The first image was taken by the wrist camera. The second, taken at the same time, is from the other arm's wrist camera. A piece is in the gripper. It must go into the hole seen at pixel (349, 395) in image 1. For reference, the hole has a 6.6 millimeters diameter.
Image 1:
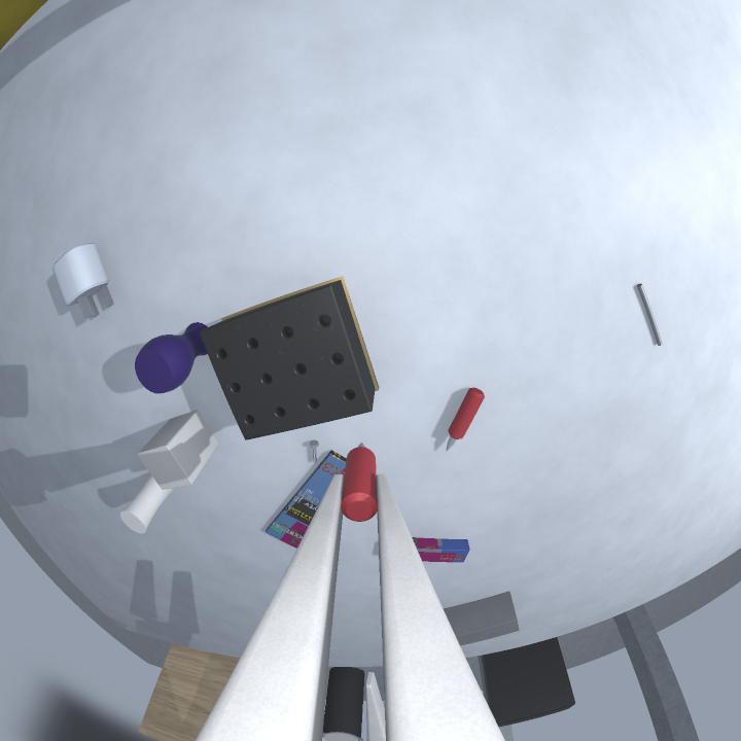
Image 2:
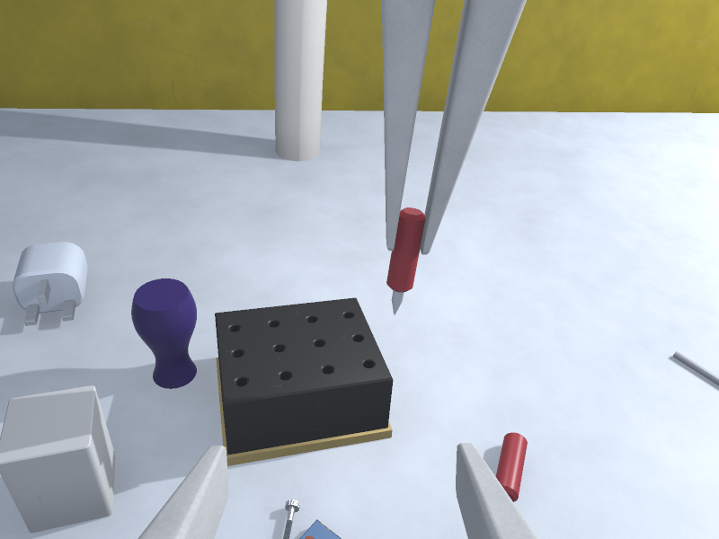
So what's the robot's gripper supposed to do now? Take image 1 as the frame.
Swing the piece's rear end 3° left and 6° to the far side, pivoting on its leading end. Shift the piece 12 mm left and 6 mm to the near side. Then guide it straight in.
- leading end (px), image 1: (361, 443)
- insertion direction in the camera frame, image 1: [0.06, -0.32, 0.94]
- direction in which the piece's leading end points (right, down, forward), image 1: [-0.01, -0.24, 0.97]
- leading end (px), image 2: (394, 314)
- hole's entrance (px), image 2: (368, 363)
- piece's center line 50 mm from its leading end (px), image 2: (410, 221)
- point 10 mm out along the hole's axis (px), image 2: (369, 349)
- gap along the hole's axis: 40 mm
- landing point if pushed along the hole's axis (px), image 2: (388, 375)
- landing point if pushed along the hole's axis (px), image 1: (367, 408)

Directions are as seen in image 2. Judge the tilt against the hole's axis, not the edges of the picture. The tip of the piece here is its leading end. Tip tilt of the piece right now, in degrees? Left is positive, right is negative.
+4°

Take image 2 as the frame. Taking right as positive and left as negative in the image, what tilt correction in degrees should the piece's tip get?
4°

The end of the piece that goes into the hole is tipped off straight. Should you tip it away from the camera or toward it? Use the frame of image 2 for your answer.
away

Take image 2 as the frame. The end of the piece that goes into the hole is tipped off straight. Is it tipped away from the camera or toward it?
toward
